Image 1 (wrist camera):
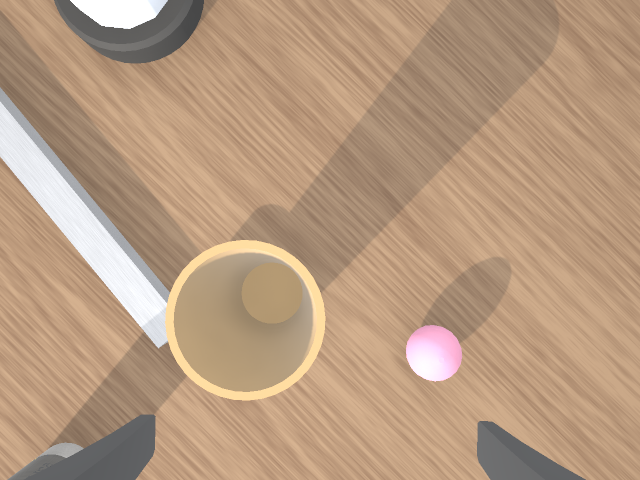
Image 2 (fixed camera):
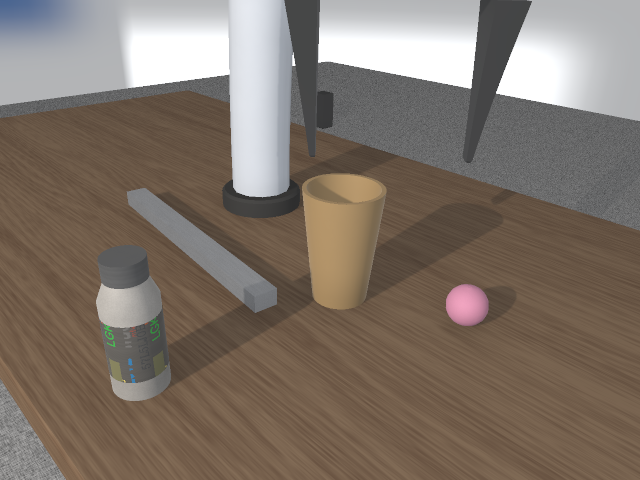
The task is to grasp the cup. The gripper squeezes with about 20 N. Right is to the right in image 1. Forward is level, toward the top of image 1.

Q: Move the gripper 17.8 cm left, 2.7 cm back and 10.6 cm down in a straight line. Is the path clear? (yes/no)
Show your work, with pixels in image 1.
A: Path of the gripper's tip: [316, 436] to [11, 398]
Height above the table: 13.4 cm to 2.9 cm
Nothing is in the way.
Answer: yes
